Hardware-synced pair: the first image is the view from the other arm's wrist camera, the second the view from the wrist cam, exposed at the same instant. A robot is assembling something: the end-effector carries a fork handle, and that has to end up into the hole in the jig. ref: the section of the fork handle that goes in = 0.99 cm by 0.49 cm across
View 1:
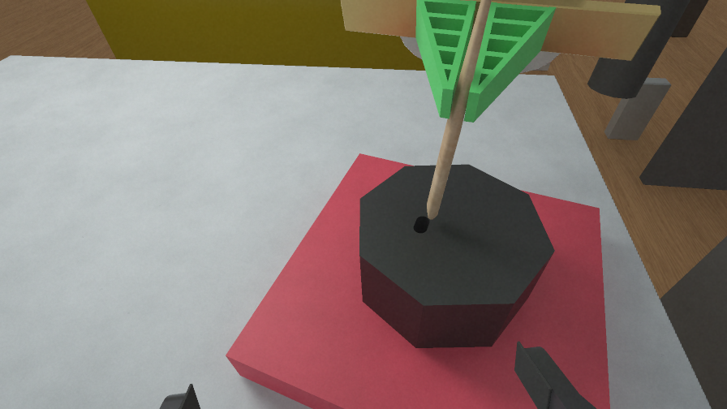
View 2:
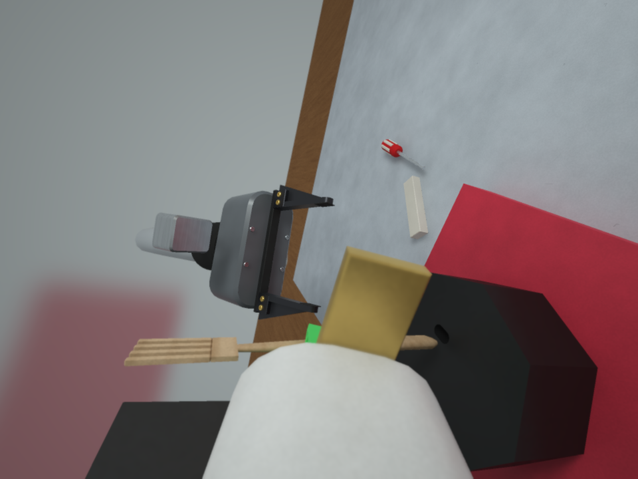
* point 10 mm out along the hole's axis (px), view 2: (426, 332)
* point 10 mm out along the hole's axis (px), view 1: (423, 210)
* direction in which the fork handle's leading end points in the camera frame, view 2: [0.94, 0.09, 0.33]
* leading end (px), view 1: (430, 215)
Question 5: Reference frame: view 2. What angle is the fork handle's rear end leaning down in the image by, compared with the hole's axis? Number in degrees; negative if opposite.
4
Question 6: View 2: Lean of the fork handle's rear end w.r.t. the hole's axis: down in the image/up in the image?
down
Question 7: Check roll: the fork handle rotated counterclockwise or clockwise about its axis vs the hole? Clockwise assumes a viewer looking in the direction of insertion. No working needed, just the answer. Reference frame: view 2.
counterclockwise
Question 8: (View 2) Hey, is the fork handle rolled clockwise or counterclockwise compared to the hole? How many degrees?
counterclockwise, 21°
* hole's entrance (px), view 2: (441, 333)
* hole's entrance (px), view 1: (421, 224)
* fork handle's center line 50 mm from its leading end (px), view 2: (349, 344)
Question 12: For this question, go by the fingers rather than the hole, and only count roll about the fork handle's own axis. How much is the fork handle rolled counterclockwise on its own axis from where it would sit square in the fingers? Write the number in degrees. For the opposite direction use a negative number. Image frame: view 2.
17
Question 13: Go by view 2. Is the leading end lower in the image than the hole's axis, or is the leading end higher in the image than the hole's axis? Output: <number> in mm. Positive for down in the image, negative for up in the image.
4.3
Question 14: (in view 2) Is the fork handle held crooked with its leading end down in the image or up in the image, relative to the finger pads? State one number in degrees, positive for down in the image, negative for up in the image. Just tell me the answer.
-4
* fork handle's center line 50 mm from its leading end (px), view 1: (452, 129)
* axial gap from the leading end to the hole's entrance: 5.5 mm
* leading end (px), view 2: (433, 341)
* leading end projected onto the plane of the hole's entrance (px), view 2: (441, 342)
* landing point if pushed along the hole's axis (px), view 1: (429, 222)
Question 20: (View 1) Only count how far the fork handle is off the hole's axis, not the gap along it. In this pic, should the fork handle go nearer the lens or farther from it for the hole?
Nearer
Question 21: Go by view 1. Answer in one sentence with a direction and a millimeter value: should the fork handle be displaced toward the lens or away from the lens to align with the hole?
It should be displaced 2.1 mm toward the lens.
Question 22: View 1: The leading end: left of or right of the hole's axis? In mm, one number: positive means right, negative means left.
3.8
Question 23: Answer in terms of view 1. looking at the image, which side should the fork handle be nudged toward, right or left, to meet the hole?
left
